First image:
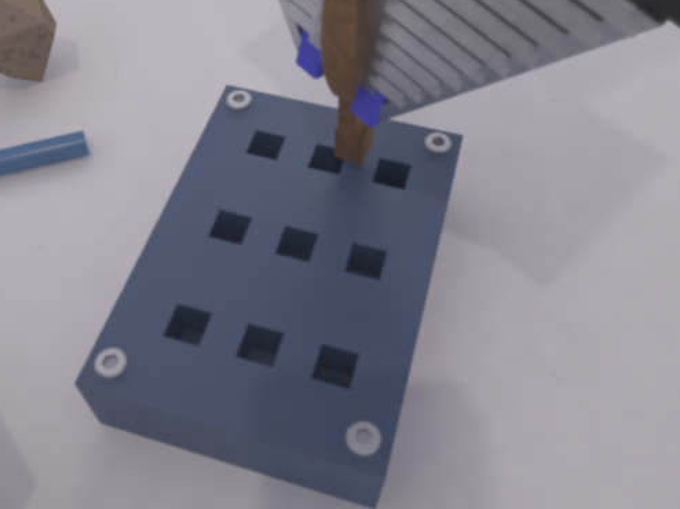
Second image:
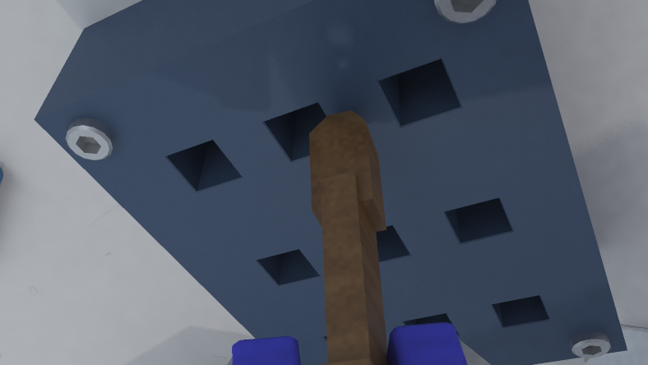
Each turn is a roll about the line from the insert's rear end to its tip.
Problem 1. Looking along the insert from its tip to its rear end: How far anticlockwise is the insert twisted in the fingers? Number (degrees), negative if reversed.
-20
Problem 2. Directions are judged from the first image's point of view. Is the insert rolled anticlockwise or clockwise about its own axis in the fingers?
Anticlockwise
